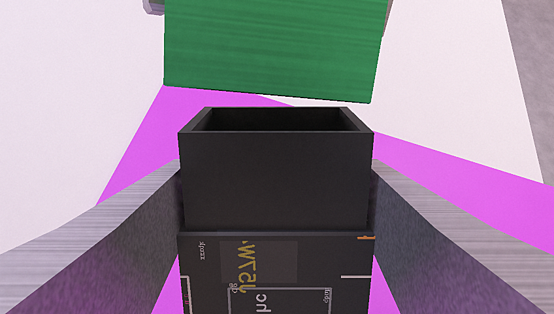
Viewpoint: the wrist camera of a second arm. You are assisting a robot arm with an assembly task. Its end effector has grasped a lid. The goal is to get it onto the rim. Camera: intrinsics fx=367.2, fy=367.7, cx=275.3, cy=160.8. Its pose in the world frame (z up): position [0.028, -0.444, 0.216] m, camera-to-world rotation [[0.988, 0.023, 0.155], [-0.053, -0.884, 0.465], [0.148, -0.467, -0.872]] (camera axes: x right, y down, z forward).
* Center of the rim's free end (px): [275, 117]
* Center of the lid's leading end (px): [263, 87]
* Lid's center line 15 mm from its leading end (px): [269, 24]
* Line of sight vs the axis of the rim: 78 degrees
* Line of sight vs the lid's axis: 85 degrees
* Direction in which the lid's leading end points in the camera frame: [-0.10, 0.96, 0.28]
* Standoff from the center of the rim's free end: 6 mm
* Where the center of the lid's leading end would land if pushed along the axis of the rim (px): [264, 109]
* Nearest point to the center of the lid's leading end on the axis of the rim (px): [275, 93]
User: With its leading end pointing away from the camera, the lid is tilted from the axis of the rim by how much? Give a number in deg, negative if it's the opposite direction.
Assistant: -2
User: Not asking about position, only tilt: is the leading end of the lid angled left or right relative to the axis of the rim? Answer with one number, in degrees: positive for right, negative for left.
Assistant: -6
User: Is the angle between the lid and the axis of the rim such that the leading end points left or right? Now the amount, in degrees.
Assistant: 6 degrees left
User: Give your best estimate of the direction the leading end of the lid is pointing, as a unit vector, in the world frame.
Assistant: [-0.03, -0.71, -0.70]
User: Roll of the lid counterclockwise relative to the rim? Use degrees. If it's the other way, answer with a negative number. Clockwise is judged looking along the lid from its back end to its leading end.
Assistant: 7
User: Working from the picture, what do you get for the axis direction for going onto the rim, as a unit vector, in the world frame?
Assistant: [0.07, -0.69, -0.72]
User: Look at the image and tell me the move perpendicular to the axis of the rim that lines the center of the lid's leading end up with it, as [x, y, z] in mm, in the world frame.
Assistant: [1.5, -8.0, 7.8]
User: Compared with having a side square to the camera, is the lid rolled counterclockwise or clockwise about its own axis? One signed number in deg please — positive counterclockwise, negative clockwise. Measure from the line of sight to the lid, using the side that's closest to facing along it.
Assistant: 6
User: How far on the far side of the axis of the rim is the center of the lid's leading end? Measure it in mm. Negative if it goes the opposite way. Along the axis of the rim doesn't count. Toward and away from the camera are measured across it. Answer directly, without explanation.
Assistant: 11
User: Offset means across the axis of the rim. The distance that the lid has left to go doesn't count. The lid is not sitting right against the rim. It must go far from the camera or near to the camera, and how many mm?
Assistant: Near to the camera, by 11 mm.
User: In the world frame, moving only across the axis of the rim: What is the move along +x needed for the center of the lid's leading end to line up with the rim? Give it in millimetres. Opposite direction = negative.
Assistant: 2
